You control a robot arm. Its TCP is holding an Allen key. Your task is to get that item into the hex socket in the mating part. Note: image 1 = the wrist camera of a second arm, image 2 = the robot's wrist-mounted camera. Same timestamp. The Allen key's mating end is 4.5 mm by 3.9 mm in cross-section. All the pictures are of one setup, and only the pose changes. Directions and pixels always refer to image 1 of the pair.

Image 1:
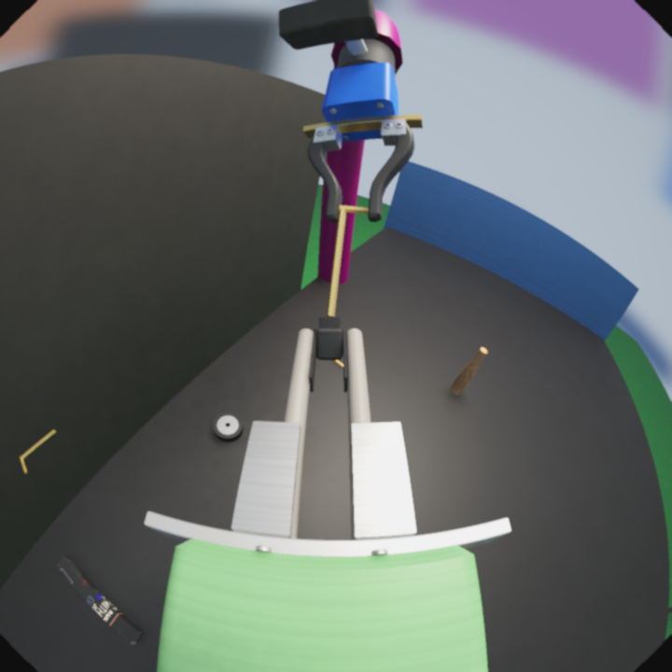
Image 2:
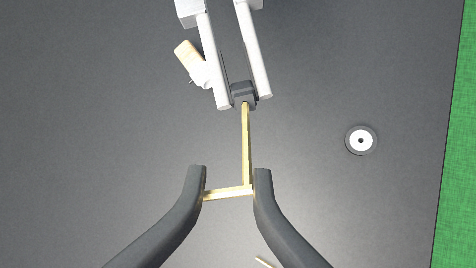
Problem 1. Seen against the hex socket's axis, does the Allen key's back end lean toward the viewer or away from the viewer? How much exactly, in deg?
away, 4 degrees

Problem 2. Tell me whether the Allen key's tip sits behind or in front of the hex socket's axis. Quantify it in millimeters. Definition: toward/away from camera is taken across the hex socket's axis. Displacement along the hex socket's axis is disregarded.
0.0 mm
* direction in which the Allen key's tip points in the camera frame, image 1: [-0.11, 0.99, -0.08]

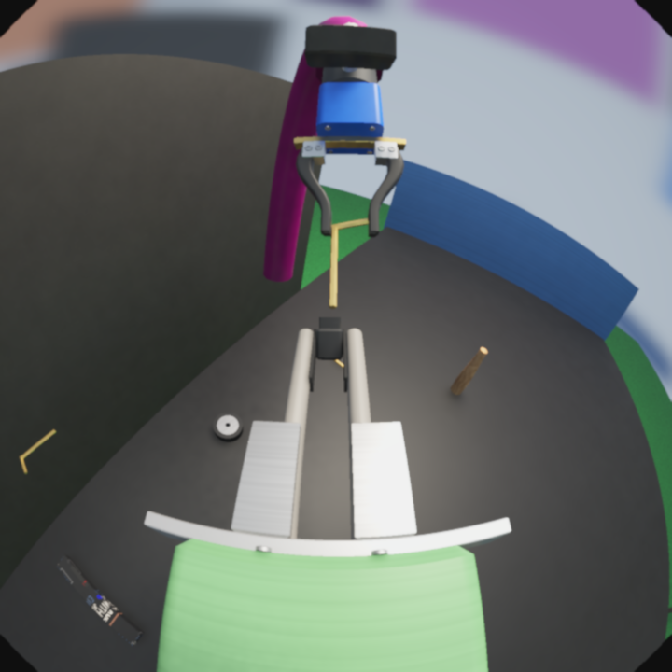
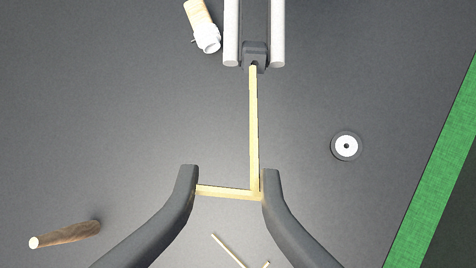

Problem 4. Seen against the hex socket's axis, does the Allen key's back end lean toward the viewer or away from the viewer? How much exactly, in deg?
away, 28 degrees

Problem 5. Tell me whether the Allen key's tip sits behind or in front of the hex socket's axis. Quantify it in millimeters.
in front, 0.2 mm
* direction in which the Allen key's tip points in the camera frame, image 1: [-0.01, 0.88, -0.47]

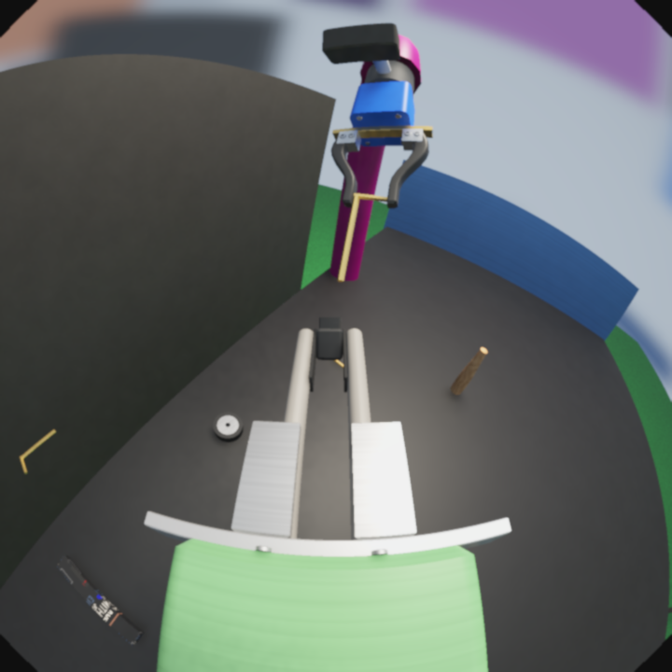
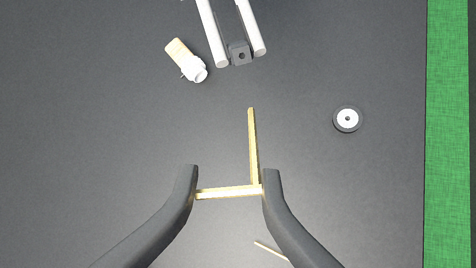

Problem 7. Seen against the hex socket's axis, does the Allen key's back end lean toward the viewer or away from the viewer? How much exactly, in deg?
away, 5 degrees

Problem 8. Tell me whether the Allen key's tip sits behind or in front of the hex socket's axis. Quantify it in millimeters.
behind, 28.3 mm
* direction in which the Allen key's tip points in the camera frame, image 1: [-0.18, 0.98, -0.09]

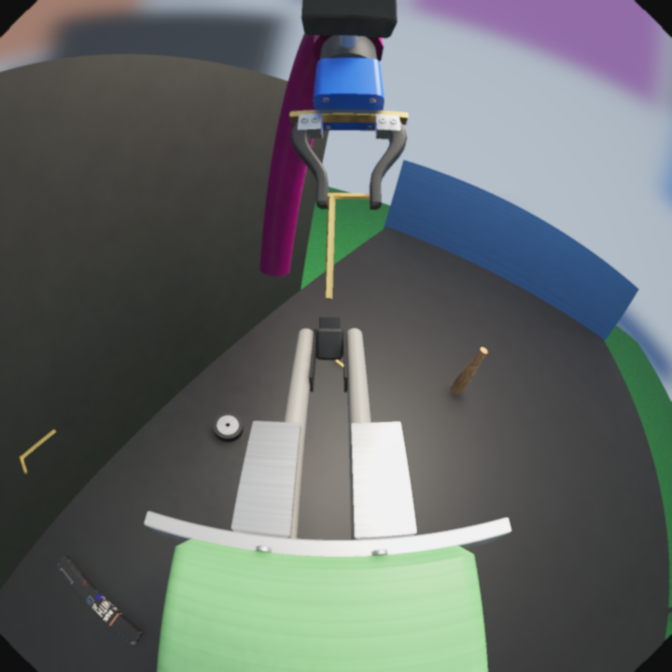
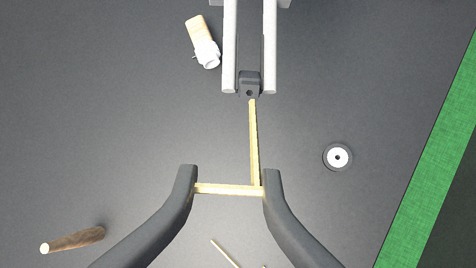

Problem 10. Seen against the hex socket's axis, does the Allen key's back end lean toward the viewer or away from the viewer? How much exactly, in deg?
away, 5 degrees

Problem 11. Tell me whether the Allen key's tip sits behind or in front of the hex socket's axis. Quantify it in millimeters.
behind, 0.9 mm
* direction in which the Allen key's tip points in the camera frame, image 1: [-0.02, 0.99, -0.10]

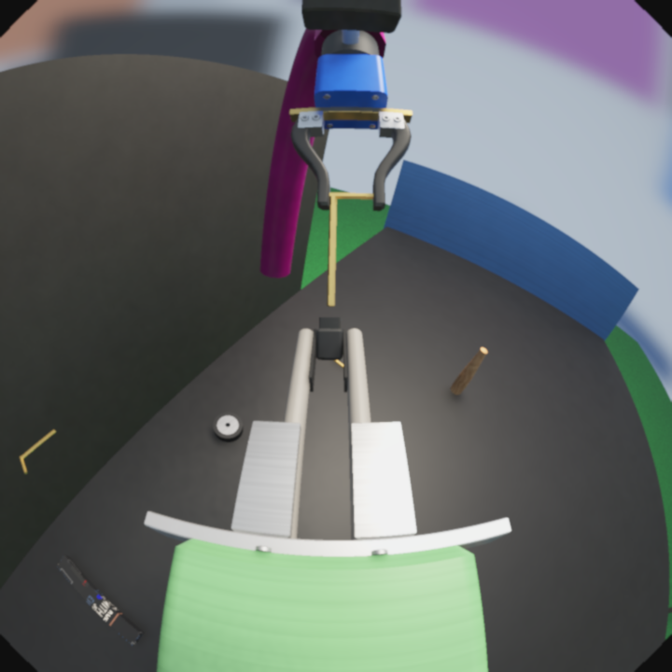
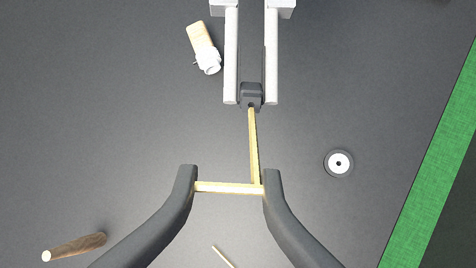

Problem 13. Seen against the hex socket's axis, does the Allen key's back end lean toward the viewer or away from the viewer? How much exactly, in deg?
0 degrees

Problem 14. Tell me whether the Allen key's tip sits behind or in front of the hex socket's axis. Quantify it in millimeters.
0.0 mm
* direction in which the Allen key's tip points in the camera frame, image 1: [-0.02, 1.00, -0.01]

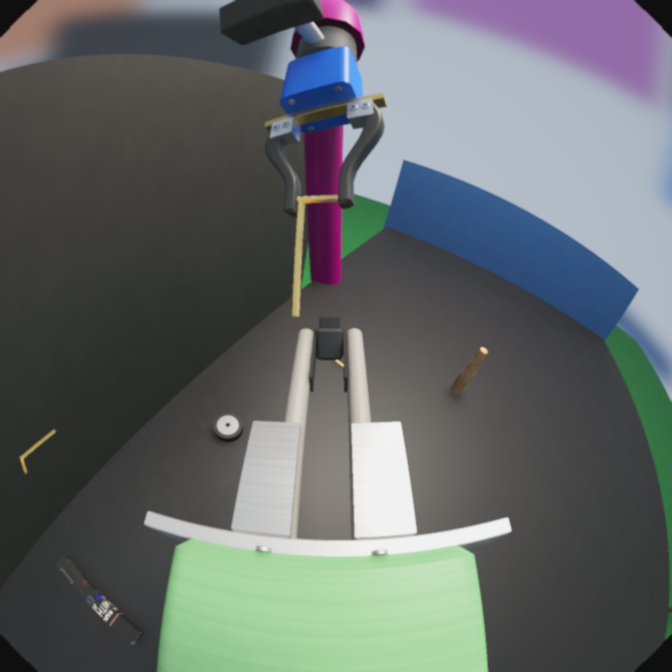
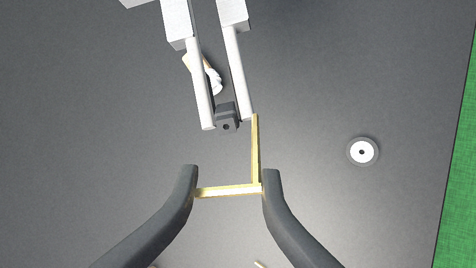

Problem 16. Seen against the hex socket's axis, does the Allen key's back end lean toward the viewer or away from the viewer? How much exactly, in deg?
toward, 3 degrees

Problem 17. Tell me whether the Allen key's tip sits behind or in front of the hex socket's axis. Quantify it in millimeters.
in front, 1.1 mm
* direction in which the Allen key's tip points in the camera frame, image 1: [-0.03, 1.00, 0.05]
